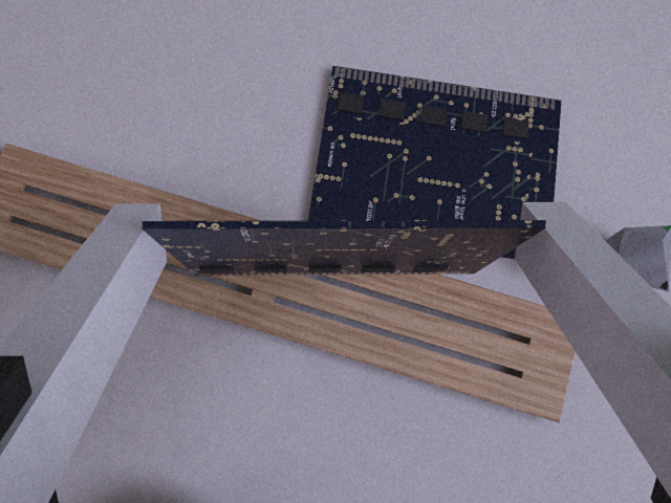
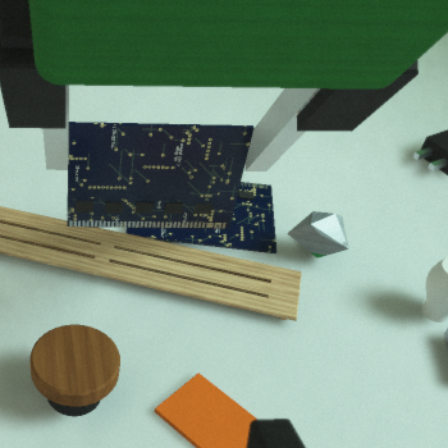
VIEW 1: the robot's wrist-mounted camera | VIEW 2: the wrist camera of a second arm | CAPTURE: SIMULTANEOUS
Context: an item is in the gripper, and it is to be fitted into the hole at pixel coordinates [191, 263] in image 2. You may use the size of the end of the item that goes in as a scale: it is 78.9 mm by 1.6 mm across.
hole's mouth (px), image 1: (406, 303)
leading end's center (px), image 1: (335, 272)
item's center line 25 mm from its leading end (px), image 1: (339, 255)
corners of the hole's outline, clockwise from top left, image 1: (289, 264), (527, 337), (525, 343), (287, 271)
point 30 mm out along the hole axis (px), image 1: (423, 290)
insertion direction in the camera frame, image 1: [-0.04, 0.20, 0.98]
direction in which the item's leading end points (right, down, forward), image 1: [-0.04, 0.19, 0.98]
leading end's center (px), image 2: (148, 226)
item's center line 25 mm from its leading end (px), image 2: (153, 185)
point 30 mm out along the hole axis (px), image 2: (200, 217)
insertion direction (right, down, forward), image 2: [-0.04, 0.68, 0.73]
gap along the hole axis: 17.7 mm
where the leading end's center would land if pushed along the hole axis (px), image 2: (144, 253)
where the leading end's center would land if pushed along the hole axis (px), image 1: (333, 281)
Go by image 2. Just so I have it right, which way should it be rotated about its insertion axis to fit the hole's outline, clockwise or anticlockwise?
Clockwise
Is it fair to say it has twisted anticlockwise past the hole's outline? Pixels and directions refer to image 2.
Yes
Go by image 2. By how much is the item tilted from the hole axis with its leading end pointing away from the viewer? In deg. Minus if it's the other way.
1
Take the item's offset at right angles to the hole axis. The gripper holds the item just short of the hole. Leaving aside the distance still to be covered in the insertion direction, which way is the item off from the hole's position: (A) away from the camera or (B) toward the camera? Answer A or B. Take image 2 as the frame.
A
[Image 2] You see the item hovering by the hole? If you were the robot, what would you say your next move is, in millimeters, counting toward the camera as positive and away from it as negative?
+2.1 mm
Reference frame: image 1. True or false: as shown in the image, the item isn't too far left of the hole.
False
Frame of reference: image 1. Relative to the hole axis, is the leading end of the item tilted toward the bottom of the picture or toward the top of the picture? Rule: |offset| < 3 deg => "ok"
ok
